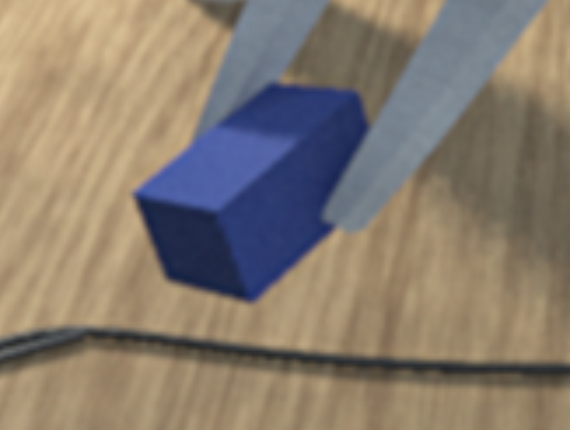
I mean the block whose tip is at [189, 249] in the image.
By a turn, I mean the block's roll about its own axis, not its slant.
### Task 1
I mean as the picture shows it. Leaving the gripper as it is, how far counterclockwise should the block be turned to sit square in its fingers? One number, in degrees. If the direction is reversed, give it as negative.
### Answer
-22

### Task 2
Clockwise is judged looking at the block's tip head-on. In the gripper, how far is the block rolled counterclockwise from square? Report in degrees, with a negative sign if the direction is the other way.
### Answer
22
